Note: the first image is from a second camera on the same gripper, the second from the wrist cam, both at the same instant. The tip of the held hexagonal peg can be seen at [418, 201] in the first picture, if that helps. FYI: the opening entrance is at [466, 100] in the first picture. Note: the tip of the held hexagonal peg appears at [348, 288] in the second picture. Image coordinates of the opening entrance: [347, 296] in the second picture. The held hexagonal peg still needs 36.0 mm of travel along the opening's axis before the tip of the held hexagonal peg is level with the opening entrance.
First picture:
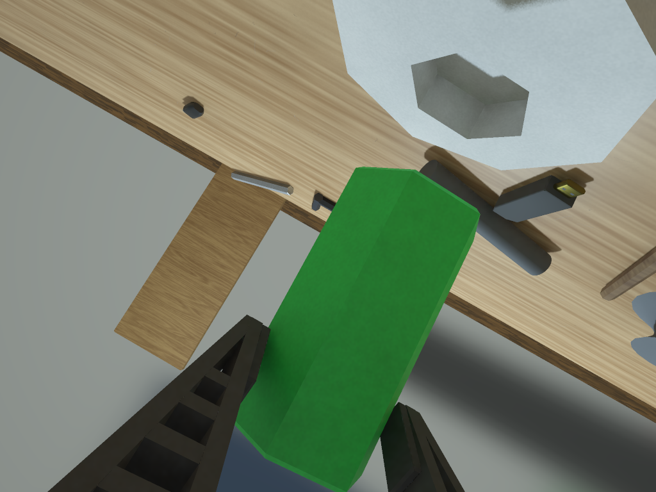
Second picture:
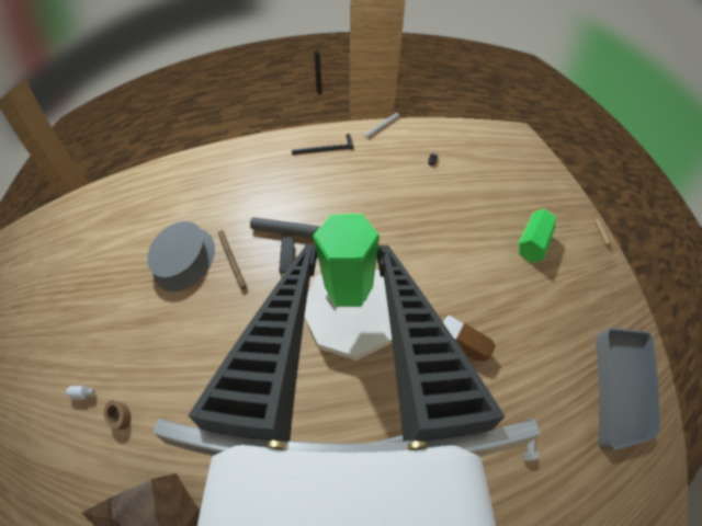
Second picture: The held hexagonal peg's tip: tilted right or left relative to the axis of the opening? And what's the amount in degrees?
right, 1 degree
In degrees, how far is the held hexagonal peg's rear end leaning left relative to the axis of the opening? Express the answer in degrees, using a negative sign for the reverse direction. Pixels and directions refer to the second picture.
1
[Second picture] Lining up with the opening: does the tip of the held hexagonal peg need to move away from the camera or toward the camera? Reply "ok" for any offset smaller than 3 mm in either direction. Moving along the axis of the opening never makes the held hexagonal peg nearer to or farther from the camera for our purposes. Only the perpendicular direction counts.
away
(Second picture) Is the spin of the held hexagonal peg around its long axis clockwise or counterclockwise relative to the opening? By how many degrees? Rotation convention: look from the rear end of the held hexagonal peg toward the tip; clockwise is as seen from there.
clockwise, 5 degrees
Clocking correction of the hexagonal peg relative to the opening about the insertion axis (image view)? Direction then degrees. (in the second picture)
CCW 5 deg
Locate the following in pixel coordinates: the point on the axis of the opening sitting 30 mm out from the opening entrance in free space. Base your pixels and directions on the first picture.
[417, 191]
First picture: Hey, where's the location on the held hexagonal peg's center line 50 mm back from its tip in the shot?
[319, 393]
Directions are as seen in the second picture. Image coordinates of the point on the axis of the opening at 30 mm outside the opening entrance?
[346, 279]
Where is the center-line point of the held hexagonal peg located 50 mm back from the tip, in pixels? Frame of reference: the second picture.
[346, 248]
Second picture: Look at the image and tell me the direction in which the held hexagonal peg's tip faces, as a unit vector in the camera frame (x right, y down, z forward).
[0.01, 0.51, 0.86]
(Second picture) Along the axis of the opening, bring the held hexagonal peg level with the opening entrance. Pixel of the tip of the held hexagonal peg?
[348, 307]
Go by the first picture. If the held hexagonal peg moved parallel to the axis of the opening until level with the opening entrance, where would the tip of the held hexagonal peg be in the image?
[483, 82]
